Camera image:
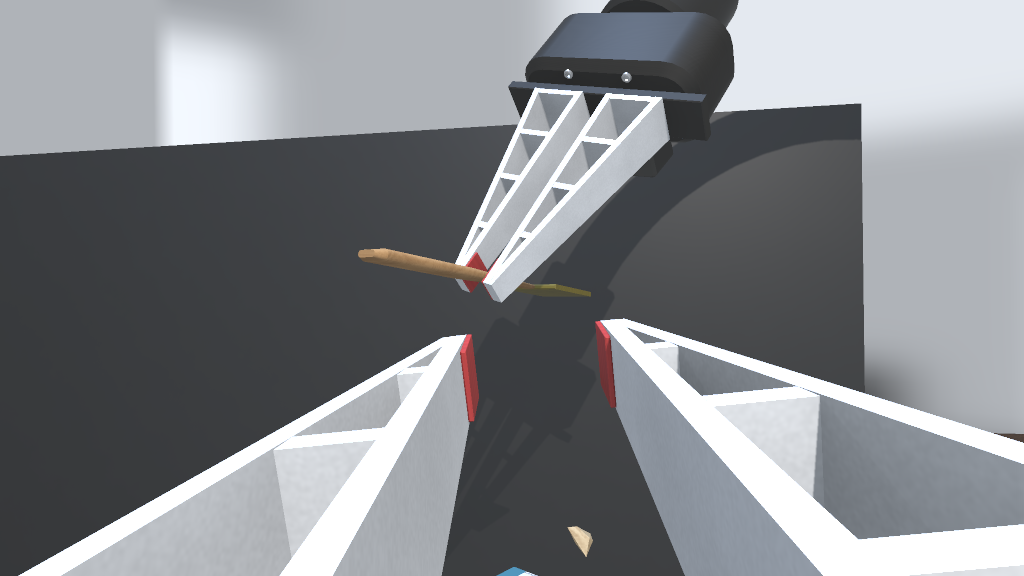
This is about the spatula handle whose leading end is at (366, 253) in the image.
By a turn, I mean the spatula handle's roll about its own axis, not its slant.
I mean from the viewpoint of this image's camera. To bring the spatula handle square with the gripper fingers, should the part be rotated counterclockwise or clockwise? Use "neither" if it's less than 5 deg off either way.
clockwise
